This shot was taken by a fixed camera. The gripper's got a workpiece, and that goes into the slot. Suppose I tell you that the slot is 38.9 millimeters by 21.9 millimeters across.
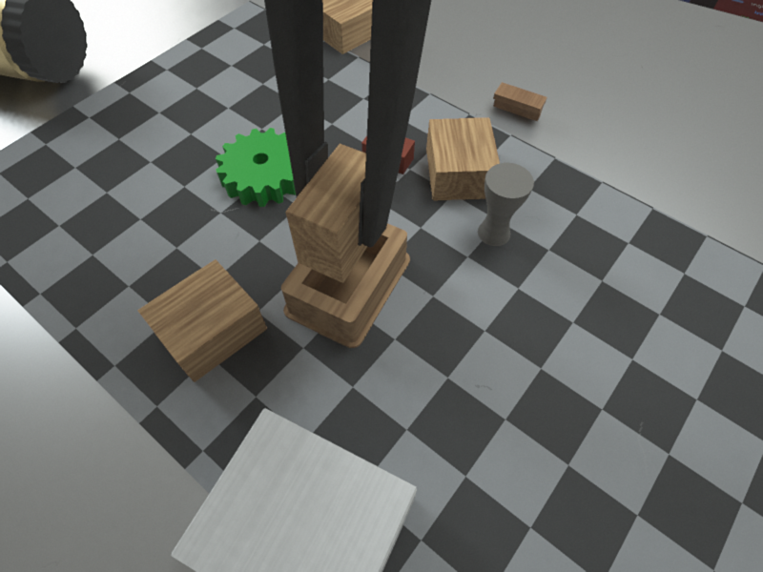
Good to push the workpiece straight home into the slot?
Yes. It's lined up and straight, so push it straight in.
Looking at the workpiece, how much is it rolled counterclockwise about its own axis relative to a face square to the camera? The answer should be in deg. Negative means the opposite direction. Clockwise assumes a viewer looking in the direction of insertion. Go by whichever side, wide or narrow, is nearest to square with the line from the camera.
-34.4
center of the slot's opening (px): (346, 259)
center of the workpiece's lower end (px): (344, 239)
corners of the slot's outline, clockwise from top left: (346, 219), (388, 237), (346, 304), (301, 283)
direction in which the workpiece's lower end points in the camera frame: [0.00, 0.52, 0.85]
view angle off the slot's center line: 34.8°
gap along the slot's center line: 1.52 cm
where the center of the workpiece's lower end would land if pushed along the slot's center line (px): (346, 260)
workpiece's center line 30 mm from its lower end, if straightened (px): (339, 189)
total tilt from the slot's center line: 0.1°
